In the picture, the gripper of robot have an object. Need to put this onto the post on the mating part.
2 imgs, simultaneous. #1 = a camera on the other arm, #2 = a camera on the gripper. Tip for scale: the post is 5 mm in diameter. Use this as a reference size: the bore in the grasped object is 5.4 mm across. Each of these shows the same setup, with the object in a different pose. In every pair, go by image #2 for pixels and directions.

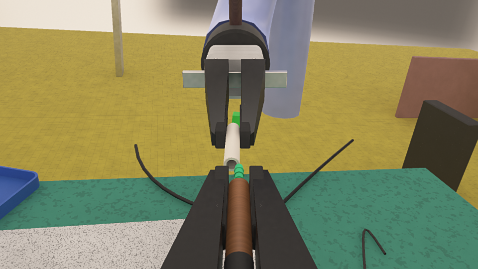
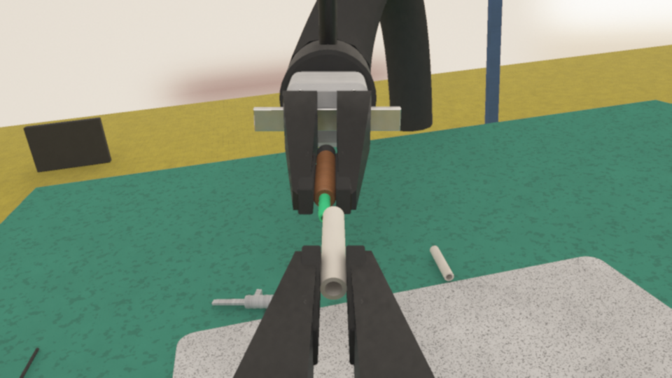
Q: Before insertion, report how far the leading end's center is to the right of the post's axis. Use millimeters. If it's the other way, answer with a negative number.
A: 3.7
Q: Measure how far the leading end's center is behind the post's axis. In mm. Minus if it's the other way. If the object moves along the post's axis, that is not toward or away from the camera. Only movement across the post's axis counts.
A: -1.4
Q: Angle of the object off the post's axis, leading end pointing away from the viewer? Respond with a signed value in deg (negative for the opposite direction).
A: -1
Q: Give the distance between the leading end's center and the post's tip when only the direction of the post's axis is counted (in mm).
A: 0.2 mm

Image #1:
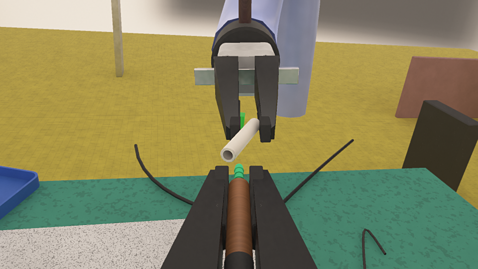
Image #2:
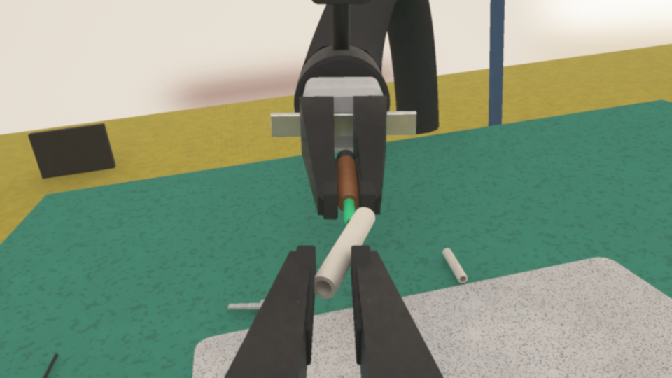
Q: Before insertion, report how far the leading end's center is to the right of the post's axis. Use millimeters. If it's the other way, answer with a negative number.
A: 6.1
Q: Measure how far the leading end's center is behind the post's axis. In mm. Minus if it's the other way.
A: -4.3
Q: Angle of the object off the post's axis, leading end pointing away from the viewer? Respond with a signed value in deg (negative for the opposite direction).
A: 0
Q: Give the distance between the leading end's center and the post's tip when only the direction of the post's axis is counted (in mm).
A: 3.8 mm

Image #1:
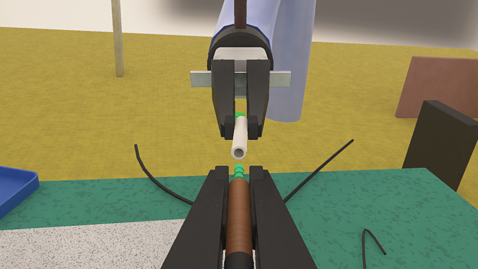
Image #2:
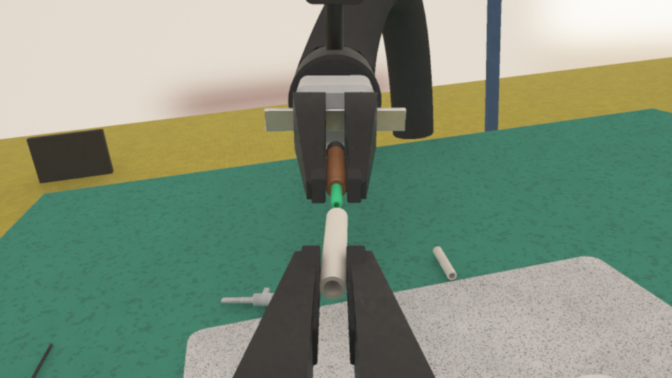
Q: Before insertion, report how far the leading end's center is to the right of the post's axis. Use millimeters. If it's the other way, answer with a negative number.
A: 0.1
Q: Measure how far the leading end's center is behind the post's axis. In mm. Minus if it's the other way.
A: -1.1
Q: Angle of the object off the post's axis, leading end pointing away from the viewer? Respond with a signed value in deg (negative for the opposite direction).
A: -1
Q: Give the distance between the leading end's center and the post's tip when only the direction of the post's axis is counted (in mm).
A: 13.6 mm

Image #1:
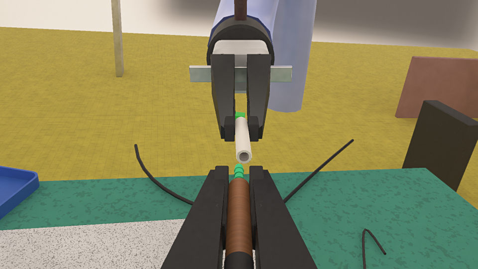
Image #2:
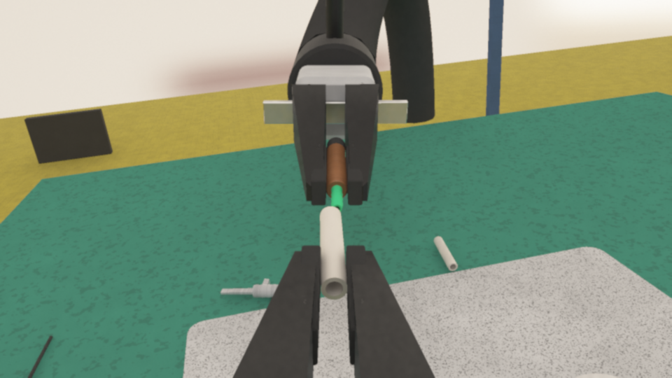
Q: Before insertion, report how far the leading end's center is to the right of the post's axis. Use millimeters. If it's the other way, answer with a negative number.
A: -2.7
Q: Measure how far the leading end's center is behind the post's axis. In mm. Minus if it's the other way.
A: -1.5
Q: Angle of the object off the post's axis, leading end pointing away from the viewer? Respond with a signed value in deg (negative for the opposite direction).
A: 0
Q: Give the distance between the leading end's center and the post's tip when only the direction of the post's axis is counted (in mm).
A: 8.4 mm

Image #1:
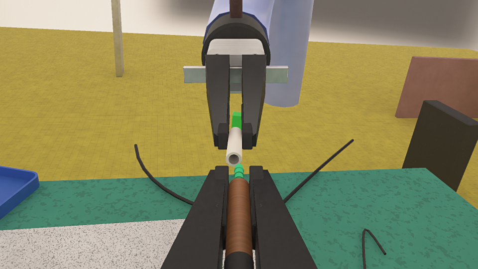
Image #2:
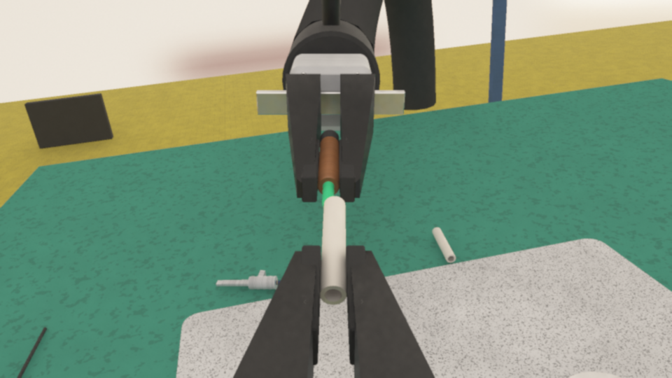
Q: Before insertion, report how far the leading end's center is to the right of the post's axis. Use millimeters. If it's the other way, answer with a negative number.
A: 2.6
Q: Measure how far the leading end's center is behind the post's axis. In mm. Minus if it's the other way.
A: -2.8
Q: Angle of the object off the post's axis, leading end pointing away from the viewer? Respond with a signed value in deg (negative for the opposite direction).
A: -7
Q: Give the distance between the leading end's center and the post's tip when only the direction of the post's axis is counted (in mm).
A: 3.1 mm

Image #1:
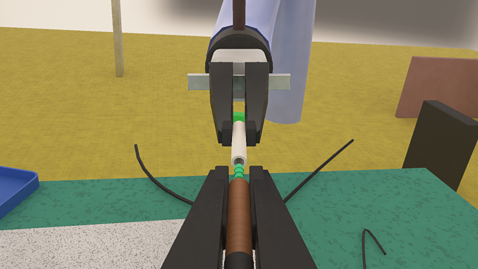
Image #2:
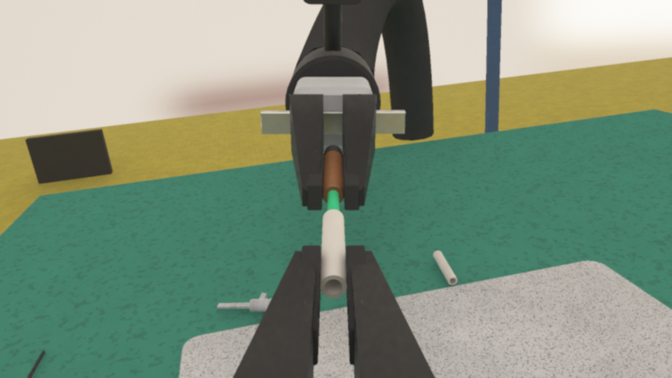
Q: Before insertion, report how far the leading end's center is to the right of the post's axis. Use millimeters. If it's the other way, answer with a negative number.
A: 0.0
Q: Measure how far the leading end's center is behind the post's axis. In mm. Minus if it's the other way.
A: 0.0
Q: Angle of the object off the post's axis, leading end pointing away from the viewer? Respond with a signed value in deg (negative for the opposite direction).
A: 0
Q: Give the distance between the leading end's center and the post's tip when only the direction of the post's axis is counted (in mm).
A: 5.0 mm
